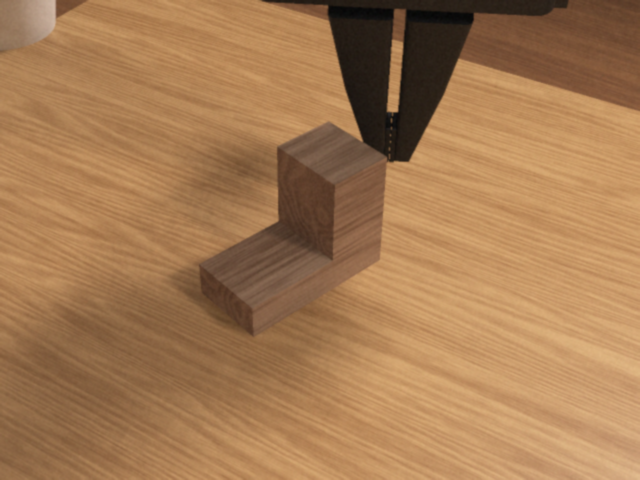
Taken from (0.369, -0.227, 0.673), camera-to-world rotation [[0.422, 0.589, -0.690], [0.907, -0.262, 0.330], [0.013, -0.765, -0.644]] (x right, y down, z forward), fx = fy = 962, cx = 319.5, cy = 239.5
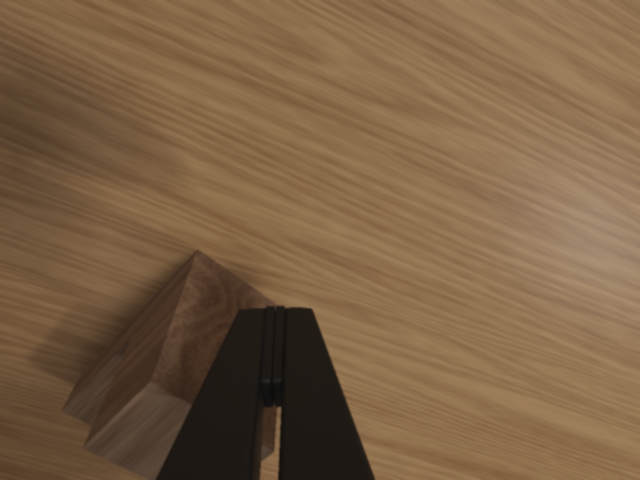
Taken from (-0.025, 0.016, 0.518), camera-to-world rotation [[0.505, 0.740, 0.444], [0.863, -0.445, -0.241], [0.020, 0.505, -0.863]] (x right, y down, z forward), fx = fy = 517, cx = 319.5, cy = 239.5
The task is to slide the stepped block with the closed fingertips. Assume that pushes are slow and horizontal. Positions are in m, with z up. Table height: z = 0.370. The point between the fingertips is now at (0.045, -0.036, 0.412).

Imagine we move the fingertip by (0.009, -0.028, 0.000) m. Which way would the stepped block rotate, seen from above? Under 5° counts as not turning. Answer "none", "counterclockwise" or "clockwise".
none
